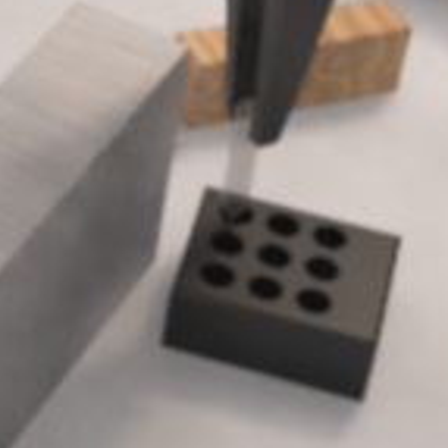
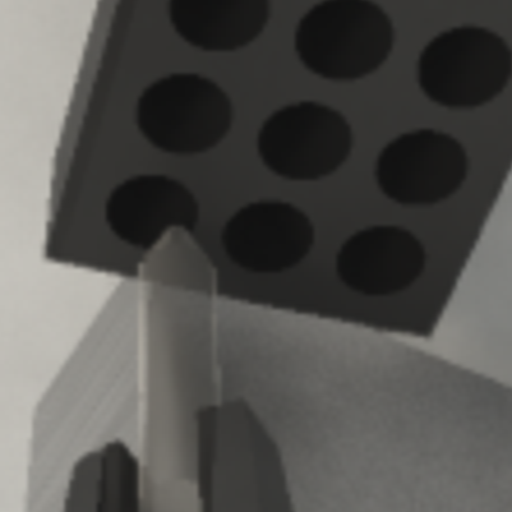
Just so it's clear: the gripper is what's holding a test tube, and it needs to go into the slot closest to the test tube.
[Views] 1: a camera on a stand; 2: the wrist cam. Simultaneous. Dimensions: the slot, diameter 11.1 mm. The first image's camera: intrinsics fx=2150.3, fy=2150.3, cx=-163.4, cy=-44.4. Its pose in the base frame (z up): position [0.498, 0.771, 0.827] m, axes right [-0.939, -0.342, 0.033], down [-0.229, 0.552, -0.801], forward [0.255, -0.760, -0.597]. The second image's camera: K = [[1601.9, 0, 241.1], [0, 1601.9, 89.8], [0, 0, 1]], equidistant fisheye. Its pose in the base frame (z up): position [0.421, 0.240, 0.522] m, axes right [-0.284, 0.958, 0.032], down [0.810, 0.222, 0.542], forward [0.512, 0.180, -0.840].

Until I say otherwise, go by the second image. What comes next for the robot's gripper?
Move the test tube 2.9 mm left and 2.1 mm towards the camera. Then push it straight in.
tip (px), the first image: (231, 216)
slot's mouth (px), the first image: (236, 213)
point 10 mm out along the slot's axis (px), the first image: (241, 189)
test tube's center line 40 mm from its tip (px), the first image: (250, 118)
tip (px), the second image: (176, 232)
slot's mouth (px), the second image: (152, 212)
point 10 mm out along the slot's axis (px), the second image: (150, 265)
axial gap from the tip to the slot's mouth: 1.1 mm
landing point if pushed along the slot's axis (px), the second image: (176, 226)
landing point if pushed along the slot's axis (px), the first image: (230, 218)
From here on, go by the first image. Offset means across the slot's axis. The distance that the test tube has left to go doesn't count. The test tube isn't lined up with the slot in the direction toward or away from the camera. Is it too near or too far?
Too near
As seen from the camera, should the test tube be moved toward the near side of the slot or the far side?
far
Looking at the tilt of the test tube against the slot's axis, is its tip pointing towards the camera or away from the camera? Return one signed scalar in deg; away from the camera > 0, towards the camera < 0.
+1
